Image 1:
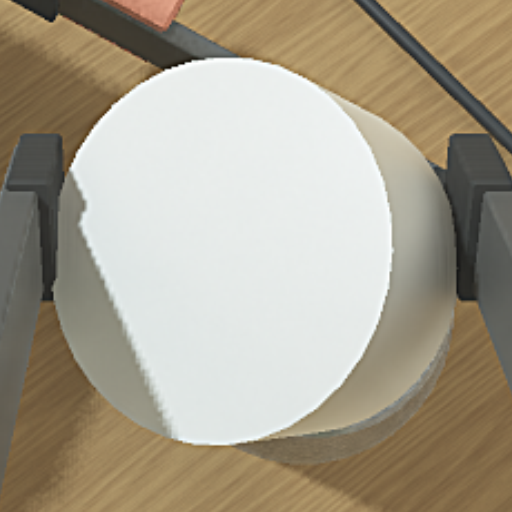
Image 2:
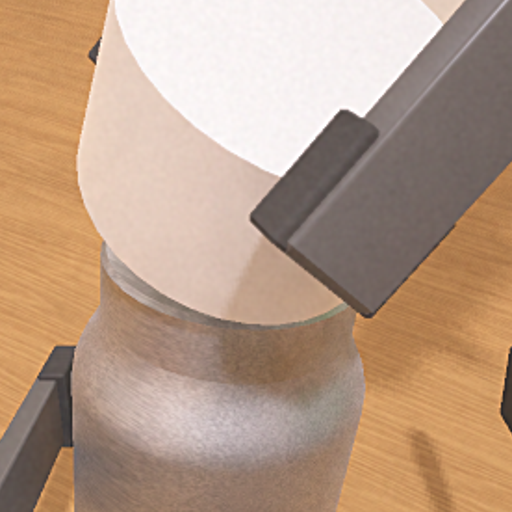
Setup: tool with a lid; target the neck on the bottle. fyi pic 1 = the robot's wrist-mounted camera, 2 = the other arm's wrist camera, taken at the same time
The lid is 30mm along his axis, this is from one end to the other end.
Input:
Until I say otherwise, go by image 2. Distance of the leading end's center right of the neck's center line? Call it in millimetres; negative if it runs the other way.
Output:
-1.0

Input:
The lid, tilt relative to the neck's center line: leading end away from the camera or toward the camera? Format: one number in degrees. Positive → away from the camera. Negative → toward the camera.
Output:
24

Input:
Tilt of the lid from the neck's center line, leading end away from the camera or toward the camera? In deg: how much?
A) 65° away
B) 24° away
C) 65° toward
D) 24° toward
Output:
B

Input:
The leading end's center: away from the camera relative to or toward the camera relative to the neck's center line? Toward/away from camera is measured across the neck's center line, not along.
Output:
Toward

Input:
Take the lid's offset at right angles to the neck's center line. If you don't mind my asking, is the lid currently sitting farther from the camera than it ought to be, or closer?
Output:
closer

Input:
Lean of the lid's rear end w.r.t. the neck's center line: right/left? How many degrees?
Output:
14° right

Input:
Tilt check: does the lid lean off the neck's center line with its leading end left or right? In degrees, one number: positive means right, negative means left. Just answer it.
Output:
-14
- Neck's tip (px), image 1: [313, 289]
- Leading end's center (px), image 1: [298, 261]
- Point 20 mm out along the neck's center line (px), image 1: [325, 275]
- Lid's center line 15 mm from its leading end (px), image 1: [256, 253]
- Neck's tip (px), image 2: [235, 250]
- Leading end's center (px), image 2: [236, 187]
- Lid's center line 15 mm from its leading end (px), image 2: [269, 121]
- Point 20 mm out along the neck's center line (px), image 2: [248, 141]
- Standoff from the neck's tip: 13.7 mm
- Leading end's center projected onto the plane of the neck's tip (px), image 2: [228, 262]
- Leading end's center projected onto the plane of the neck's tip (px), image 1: [291, 271]
